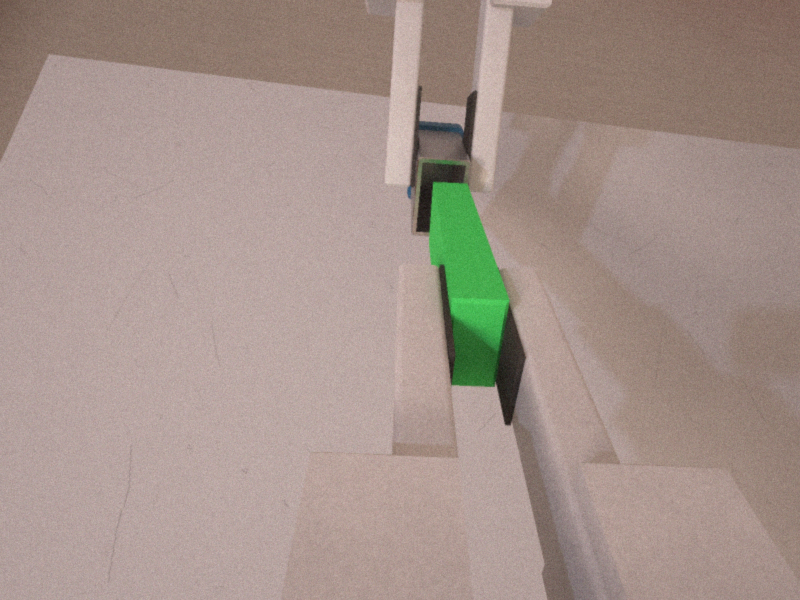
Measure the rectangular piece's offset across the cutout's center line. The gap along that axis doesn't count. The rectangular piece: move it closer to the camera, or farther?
Closer
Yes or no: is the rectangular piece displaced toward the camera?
No
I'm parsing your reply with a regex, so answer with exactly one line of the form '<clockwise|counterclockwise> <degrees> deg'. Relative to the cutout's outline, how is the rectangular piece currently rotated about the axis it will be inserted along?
counterclockwise 2 deg
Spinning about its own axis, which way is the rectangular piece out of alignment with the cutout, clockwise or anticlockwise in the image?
It's out anticlockwise.
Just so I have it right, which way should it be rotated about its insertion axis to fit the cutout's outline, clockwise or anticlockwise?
Clockwise
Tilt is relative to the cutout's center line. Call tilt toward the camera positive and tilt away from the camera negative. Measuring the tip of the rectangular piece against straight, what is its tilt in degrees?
-2°
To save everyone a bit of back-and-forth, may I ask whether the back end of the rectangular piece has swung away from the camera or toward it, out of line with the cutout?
Toward
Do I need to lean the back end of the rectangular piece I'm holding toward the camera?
No.
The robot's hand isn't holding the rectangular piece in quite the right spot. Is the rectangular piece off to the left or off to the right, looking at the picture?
It's off to the right.
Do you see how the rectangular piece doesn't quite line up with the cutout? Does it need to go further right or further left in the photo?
It needs to go further left.
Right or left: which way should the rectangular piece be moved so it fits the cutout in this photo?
left
